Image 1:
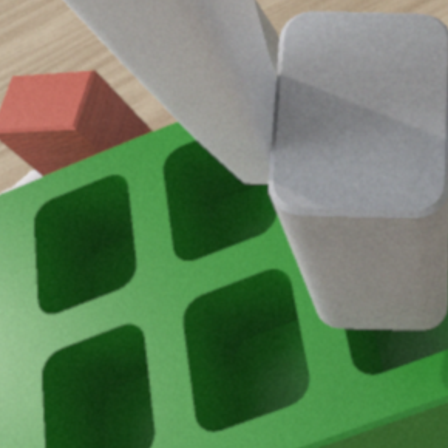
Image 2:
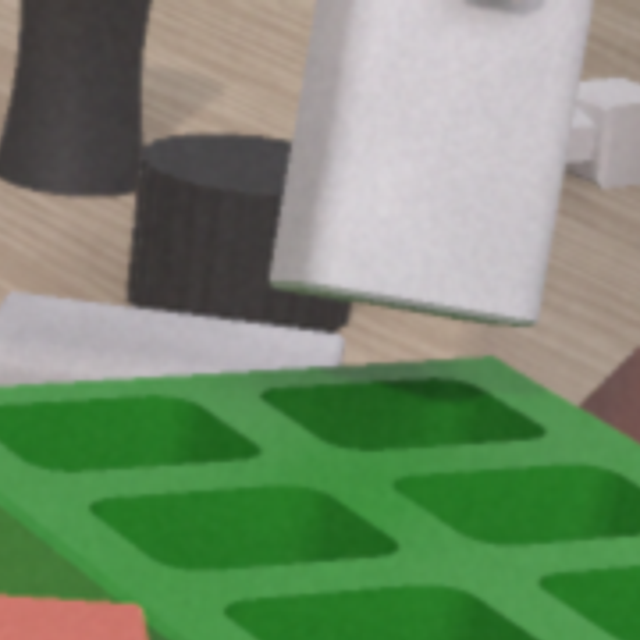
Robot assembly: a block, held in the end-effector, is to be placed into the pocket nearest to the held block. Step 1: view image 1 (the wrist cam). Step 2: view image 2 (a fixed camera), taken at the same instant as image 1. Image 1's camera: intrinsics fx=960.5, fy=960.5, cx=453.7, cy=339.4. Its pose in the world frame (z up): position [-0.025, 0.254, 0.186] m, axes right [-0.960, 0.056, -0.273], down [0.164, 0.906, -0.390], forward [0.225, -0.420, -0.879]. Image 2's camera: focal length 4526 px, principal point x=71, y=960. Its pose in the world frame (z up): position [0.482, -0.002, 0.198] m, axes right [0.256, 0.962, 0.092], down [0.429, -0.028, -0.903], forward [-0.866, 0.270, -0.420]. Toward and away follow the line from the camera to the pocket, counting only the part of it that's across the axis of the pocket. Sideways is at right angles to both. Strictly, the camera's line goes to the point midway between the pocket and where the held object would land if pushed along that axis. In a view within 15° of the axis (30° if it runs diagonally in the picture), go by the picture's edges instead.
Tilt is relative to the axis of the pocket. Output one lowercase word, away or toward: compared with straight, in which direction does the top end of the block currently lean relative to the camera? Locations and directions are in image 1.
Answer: toward

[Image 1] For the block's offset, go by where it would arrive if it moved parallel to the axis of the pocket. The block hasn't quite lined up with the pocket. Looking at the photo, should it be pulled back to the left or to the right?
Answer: It should be pulled back to the left.

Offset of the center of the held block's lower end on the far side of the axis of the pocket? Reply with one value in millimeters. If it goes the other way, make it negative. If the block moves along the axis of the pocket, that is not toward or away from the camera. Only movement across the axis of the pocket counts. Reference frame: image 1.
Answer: 0.3

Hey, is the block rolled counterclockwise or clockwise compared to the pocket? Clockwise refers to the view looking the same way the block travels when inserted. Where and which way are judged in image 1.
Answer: Clockwise

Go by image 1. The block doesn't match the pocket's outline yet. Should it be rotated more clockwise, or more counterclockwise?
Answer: It should be rotated more counterclockwise.

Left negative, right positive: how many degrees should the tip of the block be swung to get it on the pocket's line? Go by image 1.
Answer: 10°

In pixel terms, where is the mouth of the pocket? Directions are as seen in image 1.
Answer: x=398, y=290

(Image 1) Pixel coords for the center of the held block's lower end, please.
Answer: x=384, y=251

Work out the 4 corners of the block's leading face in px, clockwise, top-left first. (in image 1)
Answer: x=328, y=177, x=446, y=180, x=442, y=327, x=319, y=325

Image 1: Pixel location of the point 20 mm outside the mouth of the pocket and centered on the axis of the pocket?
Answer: x=358, y=235

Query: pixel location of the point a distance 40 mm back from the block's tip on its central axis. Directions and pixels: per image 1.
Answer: x=366, y=133

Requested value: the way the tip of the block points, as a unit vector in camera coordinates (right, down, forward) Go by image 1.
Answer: [-0.01, 0.28, 0.96]

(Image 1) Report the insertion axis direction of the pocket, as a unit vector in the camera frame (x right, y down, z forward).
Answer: [0.27, 0.39, 0.88]

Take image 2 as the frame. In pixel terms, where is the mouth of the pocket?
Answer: x=403, y=413

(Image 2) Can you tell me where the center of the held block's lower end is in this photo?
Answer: x=401, y=307

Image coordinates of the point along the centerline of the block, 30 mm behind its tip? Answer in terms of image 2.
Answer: x=447, y=38

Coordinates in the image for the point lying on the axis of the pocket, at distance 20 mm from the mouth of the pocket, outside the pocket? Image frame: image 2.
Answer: x=425, y=242

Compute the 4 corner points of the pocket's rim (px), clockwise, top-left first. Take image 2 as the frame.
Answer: x=245, y=389, x=461, y=375, x=562, y=438, x=341, y=453

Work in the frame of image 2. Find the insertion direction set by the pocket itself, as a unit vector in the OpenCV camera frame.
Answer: [-0.09, 0.90, 0.42]

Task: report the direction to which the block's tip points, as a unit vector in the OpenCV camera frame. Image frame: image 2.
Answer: [-0.16, 0.98, 0.12]

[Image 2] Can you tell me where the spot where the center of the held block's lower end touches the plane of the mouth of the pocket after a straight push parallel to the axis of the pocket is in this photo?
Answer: x=388, y=409

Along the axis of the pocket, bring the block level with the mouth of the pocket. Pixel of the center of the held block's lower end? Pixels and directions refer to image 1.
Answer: x=407, y=282

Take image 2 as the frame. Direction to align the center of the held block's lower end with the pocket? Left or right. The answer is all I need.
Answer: Right
